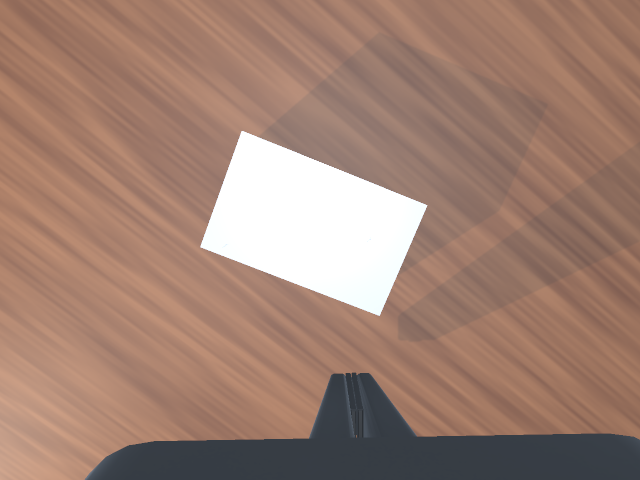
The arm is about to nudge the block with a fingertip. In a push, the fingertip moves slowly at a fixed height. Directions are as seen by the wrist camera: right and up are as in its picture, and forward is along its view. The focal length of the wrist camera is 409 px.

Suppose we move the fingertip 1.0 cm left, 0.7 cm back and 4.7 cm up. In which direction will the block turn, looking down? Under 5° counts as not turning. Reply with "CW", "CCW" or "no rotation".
CCW
